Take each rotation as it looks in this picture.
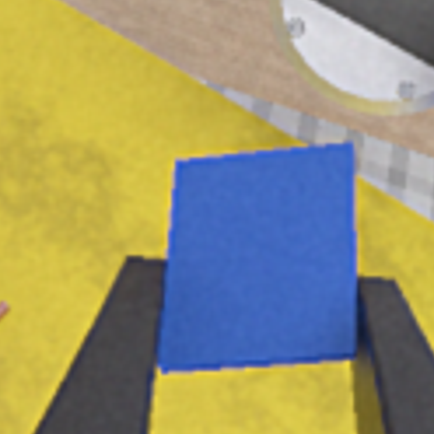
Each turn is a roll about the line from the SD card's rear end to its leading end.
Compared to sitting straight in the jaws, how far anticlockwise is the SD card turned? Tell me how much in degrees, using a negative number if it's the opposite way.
17
